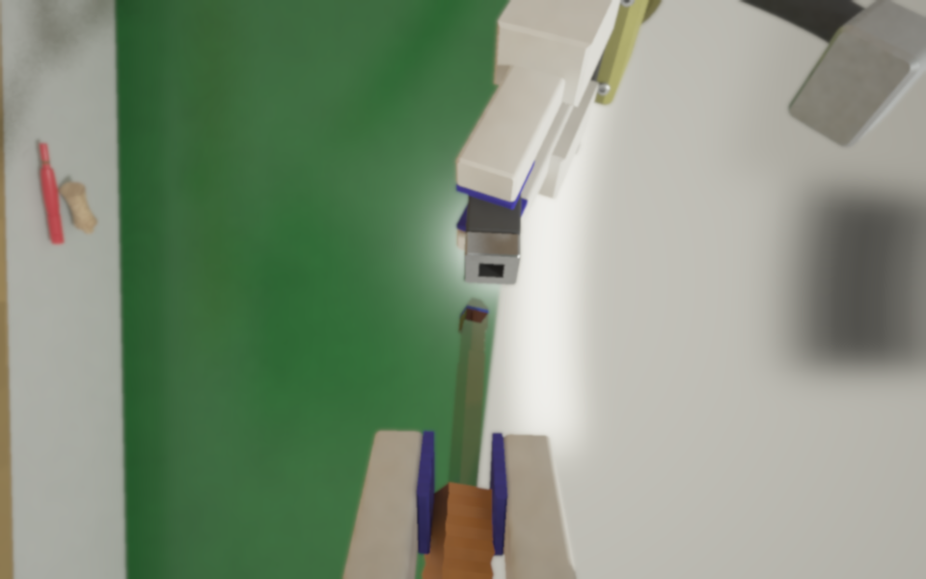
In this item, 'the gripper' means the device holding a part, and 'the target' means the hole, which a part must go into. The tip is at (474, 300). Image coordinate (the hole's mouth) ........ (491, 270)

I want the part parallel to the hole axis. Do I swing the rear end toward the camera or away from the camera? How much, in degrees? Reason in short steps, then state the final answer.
Tip at (474, 300)
50 mm back along its center line: (460, 517)
If it were straight, that would be at (463, 519)
The difference has a component of 1.5 px toward the camera
At about 0.8 px/mm, that's 1.5 / 0.8 = 1.9 mm
Its rear end leans asin(1.9 / 50) = 2° that way, so its tip points away from the camera
=> 2° away
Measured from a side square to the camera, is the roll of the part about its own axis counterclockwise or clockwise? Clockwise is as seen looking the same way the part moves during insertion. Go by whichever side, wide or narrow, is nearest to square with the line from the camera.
clockwise
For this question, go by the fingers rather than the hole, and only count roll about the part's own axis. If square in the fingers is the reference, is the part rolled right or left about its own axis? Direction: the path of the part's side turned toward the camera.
right
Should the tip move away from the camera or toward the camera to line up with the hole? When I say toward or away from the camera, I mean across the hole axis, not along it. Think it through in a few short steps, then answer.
Tip at (474, 300), hole at (491, 270)
Gap along the axis ≈ 7.3 mm
Pushed straight in, it lands at (476, 275)
Its miss has a component of 5.6 px away from the camera
Scale that way ≈ 2.13 px/mm
Offset = 5.6 / 2.13 = 2.6 mm
=> toward
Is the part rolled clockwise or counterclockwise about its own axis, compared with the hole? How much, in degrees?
18° clockwise
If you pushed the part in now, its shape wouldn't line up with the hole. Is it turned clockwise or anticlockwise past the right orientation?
It's turned clockwise past it.
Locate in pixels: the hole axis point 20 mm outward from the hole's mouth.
(488, 343)
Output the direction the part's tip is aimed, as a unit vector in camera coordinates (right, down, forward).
[0.08, -0.83, 0.56]
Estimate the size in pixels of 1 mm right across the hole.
4.0
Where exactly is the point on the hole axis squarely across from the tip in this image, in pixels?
(490, 295)
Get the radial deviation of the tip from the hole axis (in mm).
4.6
